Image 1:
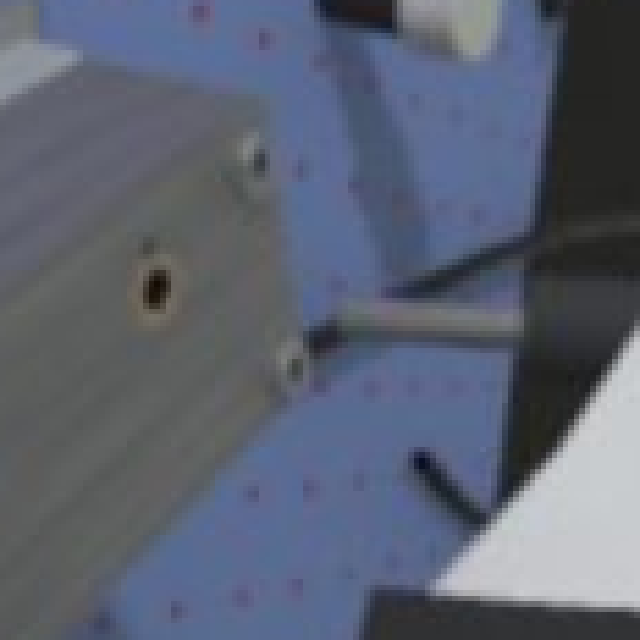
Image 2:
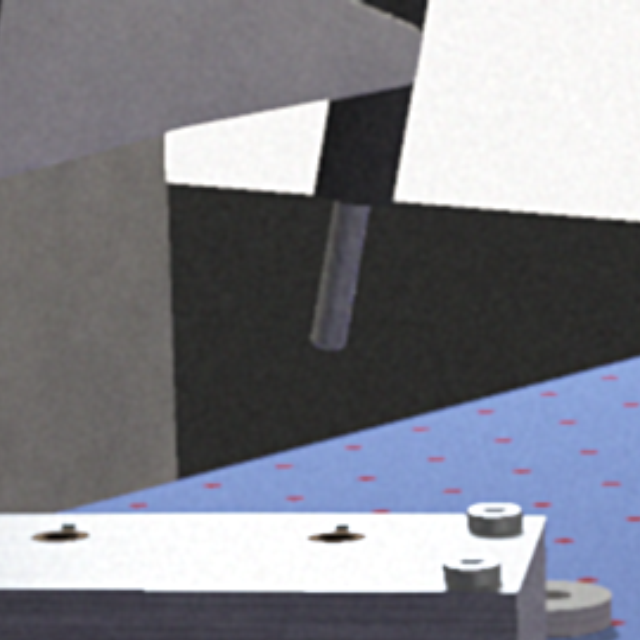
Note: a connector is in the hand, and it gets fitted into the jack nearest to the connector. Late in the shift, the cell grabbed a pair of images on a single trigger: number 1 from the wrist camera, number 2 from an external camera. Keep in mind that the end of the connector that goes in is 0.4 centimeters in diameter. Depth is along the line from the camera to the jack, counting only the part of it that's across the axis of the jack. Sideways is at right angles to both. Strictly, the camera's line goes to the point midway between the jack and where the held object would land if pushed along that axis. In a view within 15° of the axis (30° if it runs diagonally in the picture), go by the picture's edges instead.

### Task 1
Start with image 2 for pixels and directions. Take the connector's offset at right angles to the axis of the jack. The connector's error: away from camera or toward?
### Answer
Away from the camera.
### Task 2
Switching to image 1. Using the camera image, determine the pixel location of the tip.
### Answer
(341,315)
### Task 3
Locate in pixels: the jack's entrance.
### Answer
(156,290)
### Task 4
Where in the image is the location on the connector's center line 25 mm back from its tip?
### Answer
(616,334)
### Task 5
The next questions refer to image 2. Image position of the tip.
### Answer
(327,347)
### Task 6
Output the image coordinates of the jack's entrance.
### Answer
(336,537)
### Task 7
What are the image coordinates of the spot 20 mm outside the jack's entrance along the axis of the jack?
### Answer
(332,372)
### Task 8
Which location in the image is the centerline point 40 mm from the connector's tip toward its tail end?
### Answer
(385,10)
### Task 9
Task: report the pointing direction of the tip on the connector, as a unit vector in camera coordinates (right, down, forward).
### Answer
[-0.12, 0.95, 0.29]
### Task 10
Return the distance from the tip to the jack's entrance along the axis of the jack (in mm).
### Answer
22 mm
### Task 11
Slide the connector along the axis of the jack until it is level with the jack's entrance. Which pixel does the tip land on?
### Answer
(331,530)
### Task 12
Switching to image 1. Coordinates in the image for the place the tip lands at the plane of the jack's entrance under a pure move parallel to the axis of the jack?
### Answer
(144,264)
